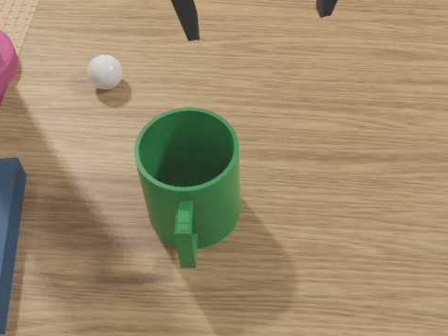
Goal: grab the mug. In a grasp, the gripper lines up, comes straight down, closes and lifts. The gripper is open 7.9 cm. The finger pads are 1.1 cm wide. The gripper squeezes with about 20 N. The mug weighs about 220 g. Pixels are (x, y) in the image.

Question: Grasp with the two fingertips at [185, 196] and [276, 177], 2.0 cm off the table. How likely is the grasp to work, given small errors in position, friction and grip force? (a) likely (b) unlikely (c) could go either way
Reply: a
